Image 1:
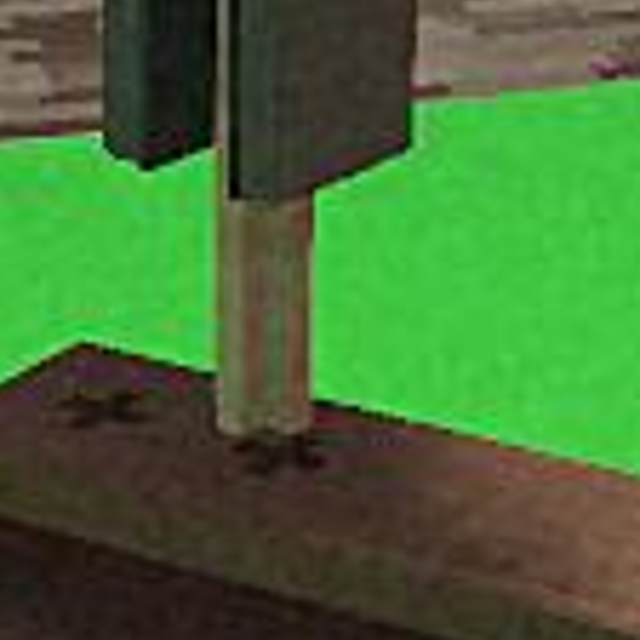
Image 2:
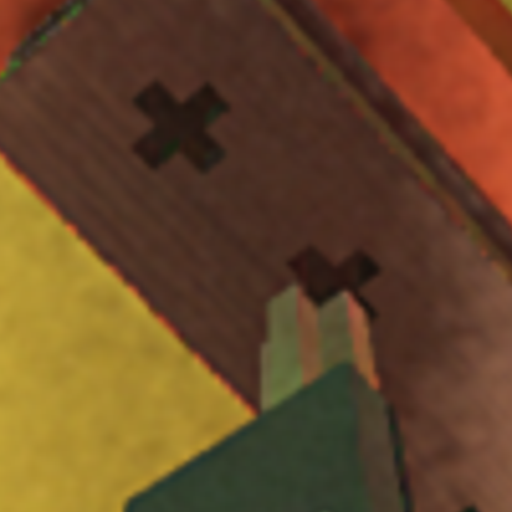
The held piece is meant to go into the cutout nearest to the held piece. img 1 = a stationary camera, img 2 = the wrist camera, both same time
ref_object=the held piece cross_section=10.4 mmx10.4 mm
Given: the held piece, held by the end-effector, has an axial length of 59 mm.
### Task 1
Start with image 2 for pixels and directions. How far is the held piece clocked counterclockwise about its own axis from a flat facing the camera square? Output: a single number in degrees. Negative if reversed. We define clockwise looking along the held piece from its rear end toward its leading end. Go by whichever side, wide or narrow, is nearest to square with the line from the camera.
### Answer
31.7
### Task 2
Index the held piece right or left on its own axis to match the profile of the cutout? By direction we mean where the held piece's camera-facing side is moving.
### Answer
left
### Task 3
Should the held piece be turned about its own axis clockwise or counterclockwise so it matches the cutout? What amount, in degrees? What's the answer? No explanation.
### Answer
5.0 degrees counterclockwise
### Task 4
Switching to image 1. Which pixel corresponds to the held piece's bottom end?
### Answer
[262, 418]
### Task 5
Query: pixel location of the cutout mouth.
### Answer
[280, 454]
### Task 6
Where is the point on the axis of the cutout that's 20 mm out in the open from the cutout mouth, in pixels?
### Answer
[272, 278]
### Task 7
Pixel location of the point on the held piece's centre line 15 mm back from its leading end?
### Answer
[263, 286]
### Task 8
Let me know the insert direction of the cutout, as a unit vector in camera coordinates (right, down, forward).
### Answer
[0.00, 0.95, 0.30]
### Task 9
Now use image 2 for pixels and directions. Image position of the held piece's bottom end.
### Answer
[312, 328]
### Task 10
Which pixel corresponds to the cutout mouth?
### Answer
[332, 289]
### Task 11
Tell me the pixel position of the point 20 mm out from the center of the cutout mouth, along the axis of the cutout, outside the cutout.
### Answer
[337, 390]
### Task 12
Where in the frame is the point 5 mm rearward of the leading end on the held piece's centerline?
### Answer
[315, 355]
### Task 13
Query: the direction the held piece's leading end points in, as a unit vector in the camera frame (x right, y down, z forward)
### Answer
[0.00, -0.31, 0.95]
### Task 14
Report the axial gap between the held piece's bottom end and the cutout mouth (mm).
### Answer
5.3
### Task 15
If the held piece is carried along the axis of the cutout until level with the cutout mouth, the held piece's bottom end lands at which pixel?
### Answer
[312, 304]
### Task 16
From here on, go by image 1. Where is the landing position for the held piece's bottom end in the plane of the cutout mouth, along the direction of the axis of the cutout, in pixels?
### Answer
[264, 464]
